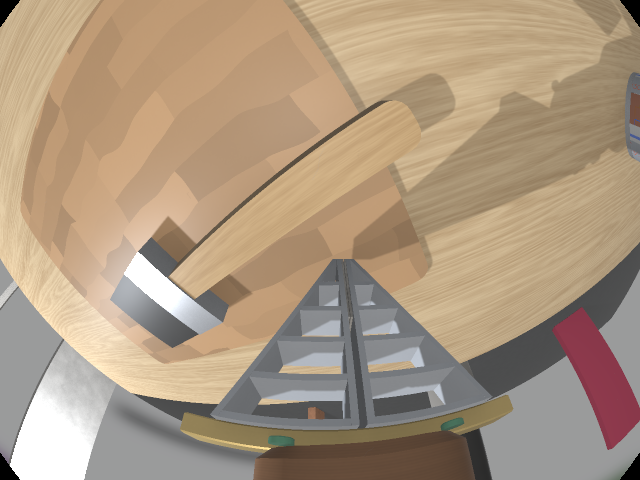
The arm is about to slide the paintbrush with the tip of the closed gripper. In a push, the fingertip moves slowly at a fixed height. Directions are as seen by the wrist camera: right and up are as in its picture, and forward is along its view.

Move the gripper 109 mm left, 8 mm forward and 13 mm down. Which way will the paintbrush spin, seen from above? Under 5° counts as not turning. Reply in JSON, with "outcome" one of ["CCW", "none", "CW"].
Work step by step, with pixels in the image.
The push goes from [342, 269] to [149, 284].
In the image, it goes mostly left.
The center of mass is at [187, 279].
The push's line passes through the center of mass.
Pushing left, through the center of mass, slides it with almost no turn.
Answer: {"outcome": "none"}
